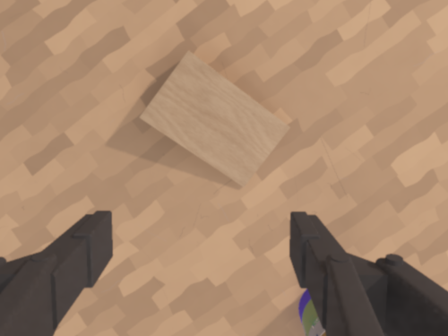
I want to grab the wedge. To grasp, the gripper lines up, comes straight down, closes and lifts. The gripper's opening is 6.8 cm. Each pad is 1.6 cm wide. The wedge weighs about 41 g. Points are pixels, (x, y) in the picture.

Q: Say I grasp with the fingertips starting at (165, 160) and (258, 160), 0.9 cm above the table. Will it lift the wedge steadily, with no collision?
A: No
